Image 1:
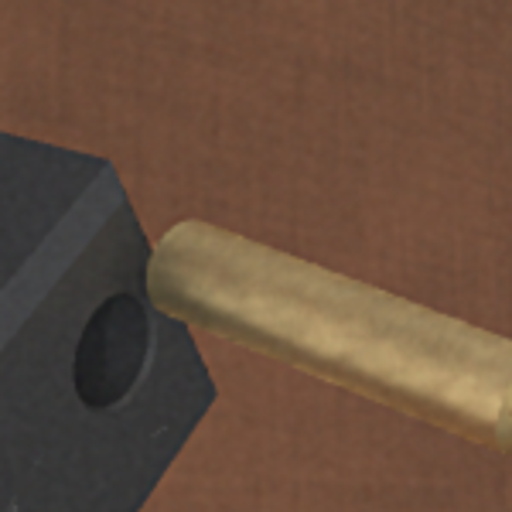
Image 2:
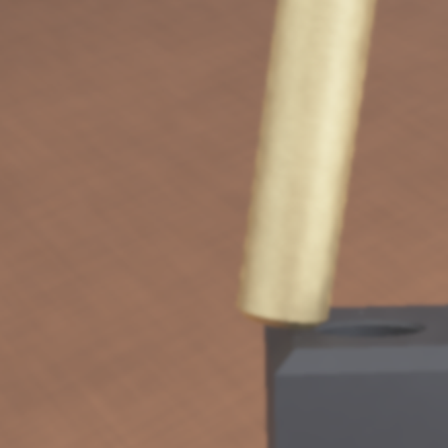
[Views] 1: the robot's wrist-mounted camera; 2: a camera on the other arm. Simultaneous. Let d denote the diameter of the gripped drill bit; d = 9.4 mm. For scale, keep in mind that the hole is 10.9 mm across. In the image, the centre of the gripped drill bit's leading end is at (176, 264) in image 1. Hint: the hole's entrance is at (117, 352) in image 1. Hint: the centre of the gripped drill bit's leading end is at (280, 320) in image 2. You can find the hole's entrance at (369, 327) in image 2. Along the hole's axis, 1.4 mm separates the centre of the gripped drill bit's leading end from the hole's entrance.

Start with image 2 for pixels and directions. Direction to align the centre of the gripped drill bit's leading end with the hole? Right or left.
right

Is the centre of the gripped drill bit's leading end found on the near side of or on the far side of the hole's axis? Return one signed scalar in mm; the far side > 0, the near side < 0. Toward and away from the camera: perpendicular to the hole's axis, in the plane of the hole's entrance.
-3.5

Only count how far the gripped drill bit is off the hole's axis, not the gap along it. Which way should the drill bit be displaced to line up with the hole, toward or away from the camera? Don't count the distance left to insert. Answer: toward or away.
away

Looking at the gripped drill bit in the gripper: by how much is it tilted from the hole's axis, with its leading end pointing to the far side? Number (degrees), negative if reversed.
+2.5

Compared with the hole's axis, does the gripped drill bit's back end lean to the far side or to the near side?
near side

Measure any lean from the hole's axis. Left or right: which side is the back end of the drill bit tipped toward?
Right

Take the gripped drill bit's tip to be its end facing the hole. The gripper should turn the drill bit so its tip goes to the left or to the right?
So the tip goes to the right.
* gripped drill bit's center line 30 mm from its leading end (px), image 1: (440, 369)
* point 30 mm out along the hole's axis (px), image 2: (367, 36)
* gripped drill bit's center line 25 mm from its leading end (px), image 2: (316, 73)
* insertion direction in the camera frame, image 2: [0.02, 0.99, 0.13]
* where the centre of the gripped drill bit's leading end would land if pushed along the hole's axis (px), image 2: (281, 334)
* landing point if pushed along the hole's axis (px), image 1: (163, 261)

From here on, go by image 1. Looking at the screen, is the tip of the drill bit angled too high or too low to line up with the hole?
Too high

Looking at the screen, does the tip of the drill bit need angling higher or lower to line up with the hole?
Lower
